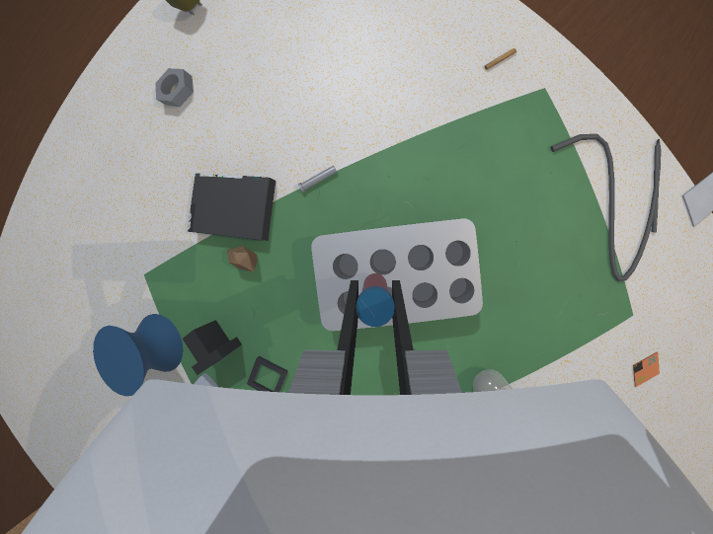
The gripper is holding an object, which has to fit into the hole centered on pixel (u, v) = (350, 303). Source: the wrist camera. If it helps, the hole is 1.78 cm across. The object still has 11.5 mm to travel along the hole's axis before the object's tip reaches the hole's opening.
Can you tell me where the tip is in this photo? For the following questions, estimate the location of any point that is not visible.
[375, 284]

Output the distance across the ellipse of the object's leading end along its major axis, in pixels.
21 px

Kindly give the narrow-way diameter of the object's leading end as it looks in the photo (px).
21 px

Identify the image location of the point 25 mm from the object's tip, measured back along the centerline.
[375, 291]

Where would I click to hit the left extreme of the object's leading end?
[364, 284]

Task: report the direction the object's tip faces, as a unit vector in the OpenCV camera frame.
[0.00, -0.11, 0.99]

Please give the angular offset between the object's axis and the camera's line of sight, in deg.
10 degrees

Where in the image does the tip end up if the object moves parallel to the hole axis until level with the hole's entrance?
[376, 282]

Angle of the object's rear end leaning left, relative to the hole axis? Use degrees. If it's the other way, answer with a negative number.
-3

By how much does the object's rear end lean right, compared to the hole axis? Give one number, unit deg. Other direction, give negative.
3

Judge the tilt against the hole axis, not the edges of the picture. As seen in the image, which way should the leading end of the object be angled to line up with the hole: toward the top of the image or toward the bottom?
bottom

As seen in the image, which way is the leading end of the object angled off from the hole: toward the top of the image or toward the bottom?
top

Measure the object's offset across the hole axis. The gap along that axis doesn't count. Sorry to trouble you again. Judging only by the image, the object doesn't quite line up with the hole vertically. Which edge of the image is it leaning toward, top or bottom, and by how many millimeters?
Top, 14.7 mm

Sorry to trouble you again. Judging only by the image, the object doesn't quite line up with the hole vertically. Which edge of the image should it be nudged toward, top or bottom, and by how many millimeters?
Bottom, 14.7 mm
